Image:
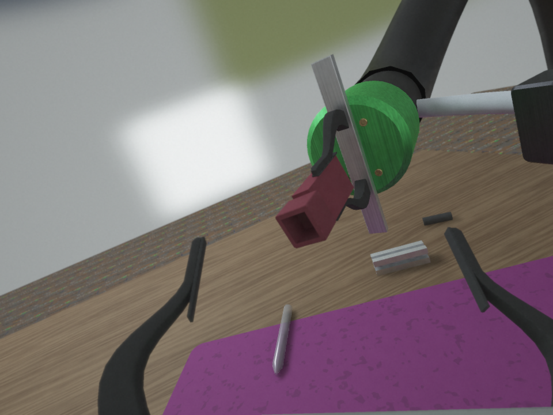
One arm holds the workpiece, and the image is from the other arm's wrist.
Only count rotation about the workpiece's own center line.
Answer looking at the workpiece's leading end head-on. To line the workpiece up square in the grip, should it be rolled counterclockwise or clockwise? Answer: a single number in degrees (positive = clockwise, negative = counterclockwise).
10.1
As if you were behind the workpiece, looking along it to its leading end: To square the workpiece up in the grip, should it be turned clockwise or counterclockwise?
Counterclockwise
